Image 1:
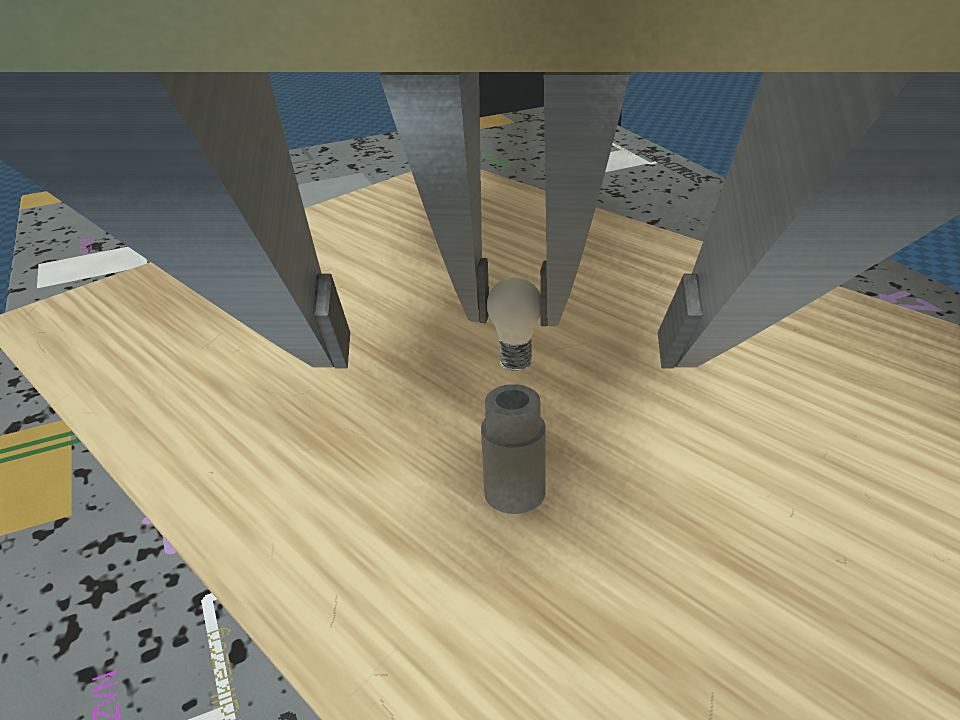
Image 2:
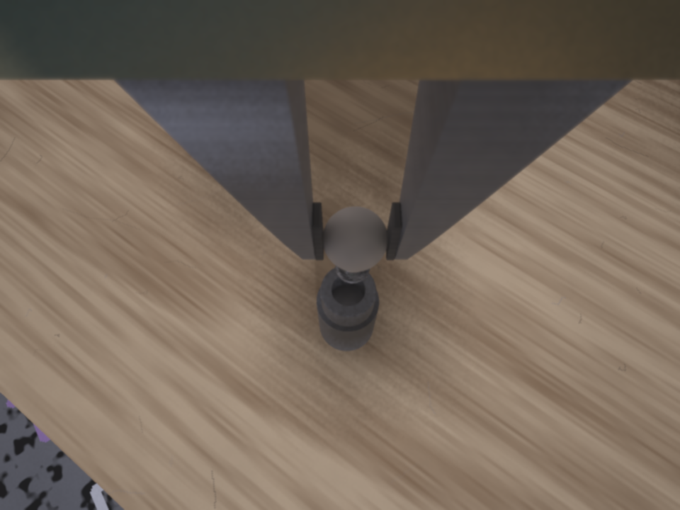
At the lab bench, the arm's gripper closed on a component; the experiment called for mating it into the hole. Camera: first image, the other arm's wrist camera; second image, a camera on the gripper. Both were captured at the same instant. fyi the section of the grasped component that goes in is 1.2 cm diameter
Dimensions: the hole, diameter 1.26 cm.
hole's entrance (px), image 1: (512, 399)
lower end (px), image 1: (515, 362)
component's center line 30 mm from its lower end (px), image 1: (514, 291)
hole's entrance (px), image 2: (348, 289)
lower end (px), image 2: (352, 267)
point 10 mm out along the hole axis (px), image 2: (348, 280)
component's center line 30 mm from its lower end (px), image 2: (355, 231)
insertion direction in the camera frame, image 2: [0.00, 0.40, 0.92]
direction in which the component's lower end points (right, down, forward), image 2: [-0.01, 0.37, 0.93]
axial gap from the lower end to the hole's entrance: 15 mm
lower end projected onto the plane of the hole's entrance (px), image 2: (351, 283)
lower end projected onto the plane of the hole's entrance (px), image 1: (516, 395)

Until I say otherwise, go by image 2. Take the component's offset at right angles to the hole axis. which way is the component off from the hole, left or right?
right

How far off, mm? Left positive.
-1 mm

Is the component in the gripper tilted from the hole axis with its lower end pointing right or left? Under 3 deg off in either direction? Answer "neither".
neither

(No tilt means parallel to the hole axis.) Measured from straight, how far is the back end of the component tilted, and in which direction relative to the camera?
2°, toward the camera

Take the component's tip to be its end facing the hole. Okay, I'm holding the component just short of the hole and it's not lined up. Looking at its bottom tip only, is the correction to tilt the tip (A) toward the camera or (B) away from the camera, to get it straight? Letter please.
A

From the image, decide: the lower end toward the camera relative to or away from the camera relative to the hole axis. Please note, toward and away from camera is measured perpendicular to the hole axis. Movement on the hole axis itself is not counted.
away

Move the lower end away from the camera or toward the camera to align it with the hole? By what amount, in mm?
toward, 3 mm
